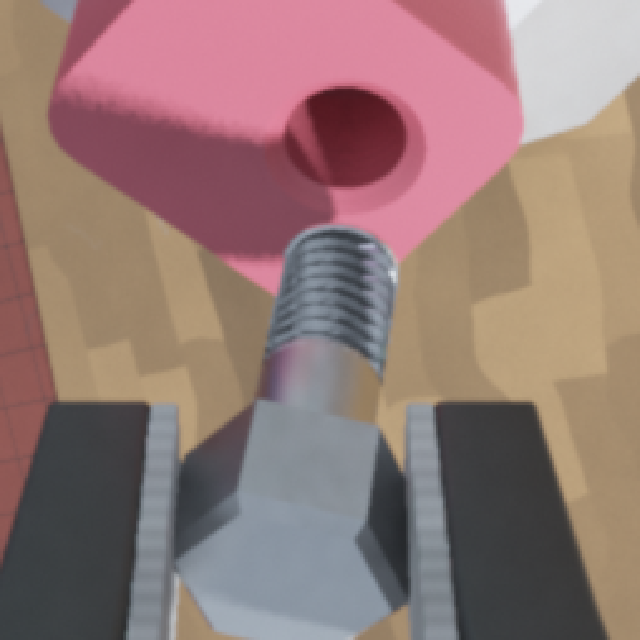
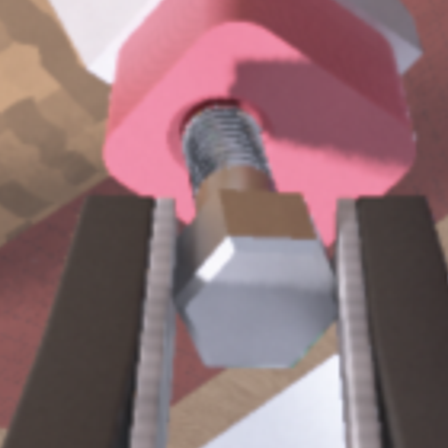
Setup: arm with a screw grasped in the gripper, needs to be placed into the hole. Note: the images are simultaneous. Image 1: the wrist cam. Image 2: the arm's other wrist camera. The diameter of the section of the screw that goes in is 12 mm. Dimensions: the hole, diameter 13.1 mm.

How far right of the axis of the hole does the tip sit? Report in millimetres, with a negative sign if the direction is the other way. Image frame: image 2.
0.1
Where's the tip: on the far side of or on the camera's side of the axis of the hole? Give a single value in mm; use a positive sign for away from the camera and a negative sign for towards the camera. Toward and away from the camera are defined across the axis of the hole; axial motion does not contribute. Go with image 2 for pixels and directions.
-7.3
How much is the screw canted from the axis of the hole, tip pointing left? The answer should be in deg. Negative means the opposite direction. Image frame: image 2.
7
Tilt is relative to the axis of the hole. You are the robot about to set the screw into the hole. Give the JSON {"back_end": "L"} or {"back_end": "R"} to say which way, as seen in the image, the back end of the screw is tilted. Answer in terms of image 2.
{"back_end": "R"}
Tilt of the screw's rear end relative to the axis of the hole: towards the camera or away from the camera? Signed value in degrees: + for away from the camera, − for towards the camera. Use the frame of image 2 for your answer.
-6
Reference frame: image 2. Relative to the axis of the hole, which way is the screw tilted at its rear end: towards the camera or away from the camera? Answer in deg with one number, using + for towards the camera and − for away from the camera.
6
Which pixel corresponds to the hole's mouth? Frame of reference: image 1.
(345, 148)
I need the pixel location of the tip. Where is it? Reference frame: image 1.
(342, 263)
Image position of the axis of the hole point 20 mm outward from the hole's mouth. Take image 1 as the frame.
(344, 268)
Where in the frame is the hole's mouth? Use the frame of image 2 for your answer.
(220, 138)
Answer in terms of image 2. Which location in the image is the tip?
(221, 138)
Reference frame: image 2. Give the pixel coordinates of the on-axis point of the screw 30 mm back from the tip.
(251, 262)
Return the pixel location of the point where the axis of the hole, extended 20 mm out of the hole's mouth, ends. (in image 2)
(221, 223)
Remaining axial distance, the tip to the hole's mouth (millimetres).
9.9 mm
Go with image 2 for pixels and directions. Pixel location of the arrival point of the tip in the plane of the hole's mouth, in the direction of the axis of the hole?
(221, 100)
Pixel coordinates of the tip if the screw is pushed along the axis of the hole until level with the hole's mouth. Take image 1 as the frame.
(342, 205)
